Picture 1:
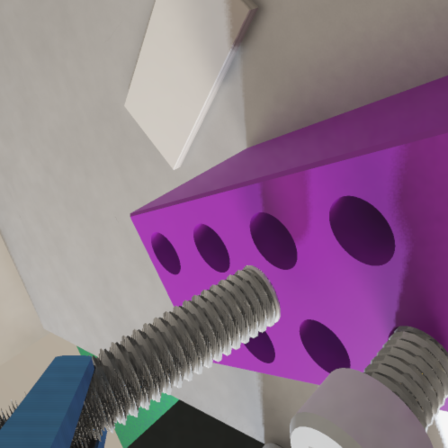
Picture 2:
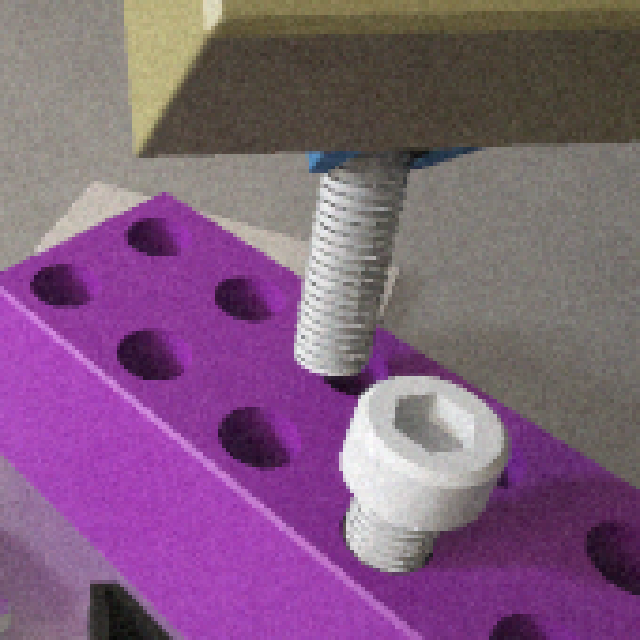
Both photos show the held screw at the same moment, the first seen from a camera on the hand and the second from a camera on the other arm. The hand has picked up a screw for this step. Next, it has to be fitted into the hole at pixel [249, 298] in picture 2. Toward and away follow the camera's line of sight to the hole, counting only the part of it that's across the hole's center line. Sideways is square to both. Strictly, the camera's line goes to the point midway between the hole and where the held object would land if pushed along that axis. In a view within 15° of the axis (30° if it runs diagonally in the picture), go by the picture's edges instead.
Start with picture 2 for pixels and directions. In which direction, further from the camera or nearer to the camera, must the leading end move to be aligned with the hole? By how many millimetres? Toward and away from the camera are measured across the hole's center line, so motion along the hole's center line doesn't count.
30.2 mm further
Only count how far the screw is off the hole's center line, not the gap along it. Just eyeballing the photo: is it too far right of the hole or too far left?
It's too far right.
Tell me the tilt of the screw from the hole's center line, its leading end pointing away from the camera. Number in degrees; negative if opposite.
-9
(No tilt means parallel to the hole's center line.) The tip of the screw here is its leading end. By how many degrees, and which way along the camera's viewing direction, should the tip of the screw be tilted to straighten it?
9° away from the camera
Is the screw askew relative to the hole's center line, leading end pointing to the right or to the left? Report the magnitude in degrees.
4° right
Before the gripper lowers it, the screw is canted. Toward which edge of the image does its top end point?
Left
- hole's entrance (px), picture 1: (211, 248)
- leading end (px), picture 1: (262, 292)
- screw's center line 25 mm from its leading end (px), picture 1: (194, 335)
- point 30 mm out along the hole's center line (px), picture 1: (146, 293)
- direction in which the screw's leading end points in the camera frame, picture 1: [0.78, -0.28, 0.56]
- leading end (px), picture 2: (330, 357)
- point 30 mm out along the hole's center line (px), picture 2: (265, 216)
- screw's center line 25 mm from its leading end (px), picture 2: (345, 275)
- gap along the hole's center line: 10.7 mm
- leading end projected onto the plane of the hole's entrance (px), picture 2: (322, 385)
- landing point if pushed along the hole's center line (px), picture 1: (284, 273)
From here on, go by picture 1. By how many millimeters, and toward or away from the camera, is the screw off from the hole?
32.2 mm toward the camera.
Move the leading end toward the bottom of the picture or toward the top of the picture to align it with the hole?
up
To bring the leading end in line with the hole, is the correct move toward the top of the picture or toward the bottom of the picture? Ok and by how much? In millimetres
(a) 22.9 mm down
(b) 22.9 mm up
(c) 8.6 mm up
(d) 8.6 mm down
b
